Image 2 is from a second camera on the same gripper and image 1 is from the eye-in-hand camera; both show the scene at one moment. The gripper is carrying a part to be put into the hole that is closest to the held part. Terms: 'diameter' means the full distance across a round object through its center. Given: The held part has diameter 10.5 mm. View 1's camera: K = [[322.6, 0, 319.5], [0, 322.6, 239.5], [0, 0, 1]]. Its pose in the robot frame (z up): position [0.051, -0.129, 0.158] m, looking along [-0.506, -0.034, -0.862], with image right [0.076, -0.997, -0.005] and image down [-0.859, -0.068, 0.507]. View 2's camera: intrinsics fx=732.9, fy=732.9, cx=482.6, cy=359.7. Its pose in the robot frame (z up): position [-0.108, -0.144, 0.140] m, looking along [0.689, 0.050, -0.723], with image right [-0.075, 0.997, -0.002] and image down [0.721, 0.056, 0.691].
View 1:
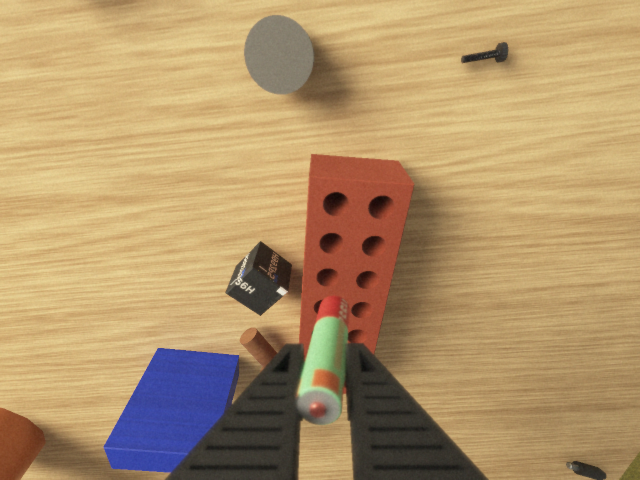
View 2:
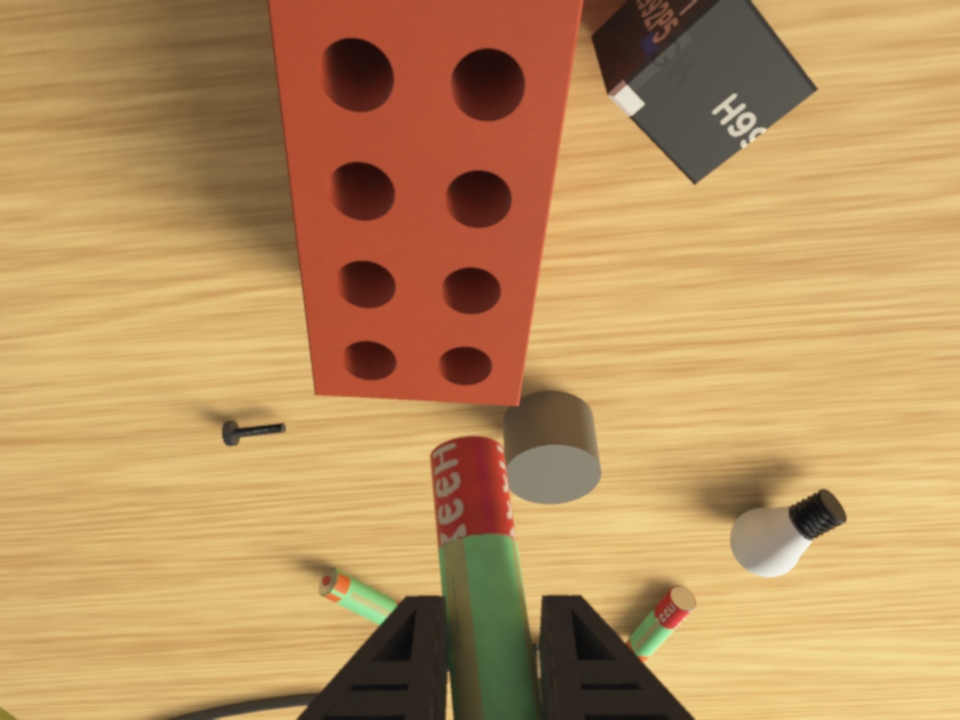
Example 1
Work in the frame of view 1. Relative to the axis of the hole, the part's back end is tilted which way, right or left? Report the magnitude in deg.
left, 6°
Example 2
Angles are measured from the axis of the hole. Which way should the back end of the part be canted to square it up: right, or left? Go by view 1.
It should be canted right.
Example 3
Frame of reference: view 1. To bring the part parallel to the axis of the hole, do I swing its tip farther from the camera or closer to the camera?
closer
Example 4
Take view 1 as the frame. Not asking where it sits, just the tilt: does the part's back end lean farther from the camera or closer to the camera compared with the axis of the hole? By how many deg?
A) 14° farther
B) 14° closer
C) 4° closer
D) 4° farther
B
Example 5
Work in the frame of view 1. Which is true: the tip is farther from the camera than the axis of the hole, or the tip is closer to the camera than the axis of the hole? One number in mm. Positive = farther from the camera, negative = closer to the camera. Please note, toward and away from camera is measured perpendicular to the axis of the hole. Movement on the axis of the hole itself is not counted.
2.6
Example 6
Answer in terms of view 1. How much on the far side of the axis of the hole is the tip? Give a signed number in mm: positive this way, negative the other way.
2.6
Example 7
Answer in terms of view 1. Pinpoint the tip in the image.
[334, 308]
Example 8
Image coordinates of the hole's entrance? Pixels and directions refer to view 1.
[331, 243]
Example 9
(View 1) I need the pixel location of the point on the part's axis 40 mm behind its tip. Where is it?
[320, 394]
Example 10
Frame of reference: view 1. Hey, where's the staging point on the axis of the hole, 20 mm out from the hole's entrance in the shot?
[332, 269]
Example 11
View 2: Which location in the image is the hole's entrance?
[471, 291]
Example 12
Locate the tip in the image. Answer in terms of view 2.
[466, 451]
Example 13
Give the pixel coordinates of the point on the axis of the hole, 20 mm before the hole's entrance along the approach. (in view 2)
[469, 367]
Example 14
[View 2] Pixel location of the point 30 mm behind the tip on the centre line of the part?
[492, 675]
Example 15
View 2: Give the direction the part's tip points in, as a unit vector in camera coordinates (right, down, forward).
[-0.12, -0.83, 0.54]
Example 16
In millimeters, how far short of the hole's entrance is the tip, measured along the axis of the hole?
39.9 mm
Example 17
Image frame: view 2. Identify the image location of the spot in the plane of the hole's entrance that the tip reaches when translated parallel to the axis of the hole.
[470, 280]
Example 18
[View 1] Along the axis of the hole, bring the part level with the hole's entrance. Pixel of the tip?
[331, 248]
